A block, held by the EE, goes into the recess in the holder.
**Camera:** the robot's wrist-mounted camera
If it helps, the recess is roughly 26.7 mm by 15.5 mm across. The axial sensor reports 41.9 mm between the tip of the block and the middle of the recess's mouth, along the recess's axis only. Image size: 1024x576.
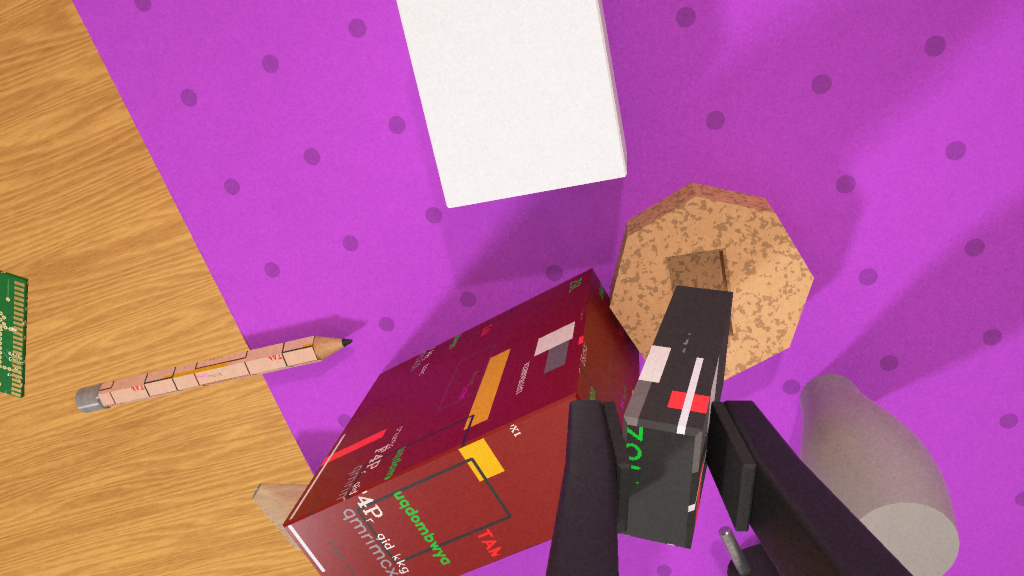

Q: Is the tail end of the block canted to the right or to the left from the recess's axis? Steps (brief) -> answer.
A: Tip at (700, 334)
50 mm back along its center line: (668, 447)
If it were straight, that would be at (725, 447)
The difference has a component of 55.5 px to the left
At about 5.67 px/mm, that's 55.5 / 5.67 = 9.8 mm
Its tail end leans asin(9.8 / 50) = 11° that way, so its tip points to the right
Answer: Left

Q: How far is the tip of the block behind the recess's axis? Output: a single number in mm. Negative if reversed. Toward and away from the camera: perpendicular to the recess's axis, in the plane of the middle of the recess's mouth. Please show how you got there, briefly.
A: Tip at (700, 334), recess at (701, 299)
Gap along the axis ≈ 41.9 mm
Pushed straight in, it lands at (688, 274)
Its miss has a component of 26.5 px toward the viewer
Scale that way ≈ 3.25 px/mm
Offset = 26.5 / 3.25 = 8.2 mm
Answer: -8.2

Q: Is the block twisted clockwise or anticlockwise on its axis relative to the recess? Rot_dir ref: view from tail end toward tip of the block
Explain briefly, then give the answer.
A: Across its tip, its midline runs from (677, 330) to (724, 337)
Matched to the recess, that would run from (677, 335) to (724, 332)
So it's rolled about 12° clockwise
Answer: Clockwise

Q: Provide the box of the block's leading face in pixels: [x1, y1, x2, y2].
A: [674, 288, 729, 378]

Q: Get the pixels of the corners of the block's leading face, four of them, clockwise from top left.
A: (680, 288), (729, 293), (720, 378), (674, 371)
